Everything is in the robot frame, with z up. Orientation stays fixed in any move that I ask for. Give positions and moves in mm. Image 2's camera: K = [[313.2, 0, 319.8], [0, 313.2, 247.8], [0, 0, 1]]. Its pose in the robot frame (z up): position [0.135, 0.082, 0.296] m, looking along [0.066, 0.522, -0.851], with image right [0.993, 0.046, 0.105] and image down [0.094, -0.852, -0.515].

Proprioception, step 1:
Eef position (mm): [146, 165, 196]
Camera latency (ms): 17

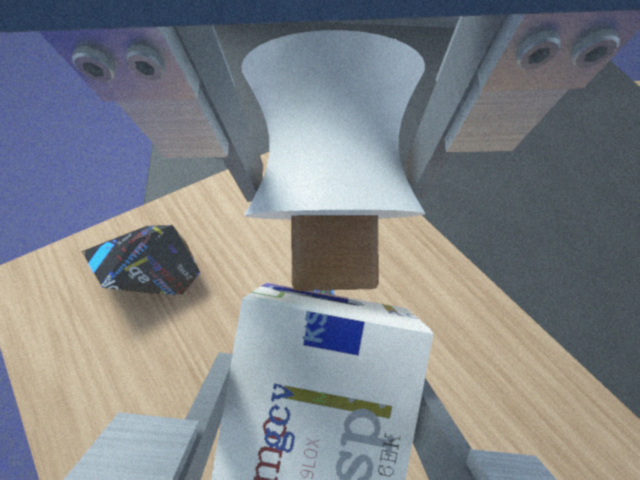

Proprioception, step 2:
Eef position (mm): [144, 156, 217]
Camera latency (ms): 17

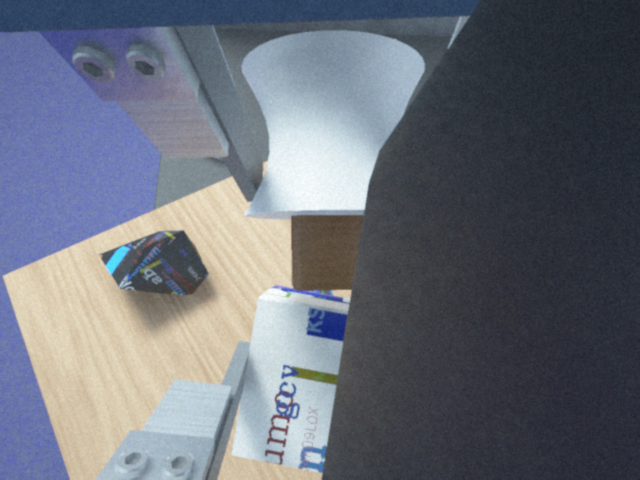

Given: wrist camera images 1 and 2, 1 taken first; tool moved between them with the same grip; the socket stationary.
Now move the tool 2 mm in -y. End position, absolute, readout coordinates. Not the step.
[144, 154, 217]
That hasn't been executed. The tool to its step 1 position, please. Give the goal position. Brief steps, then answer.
Now at [144, 156, 217]
Move by [2, 9, -21]
x: 144 + 2 = 146
y: 156 + 9 = 165
z: 217 - 21 = 196
Final answer: [146, 165, 196]
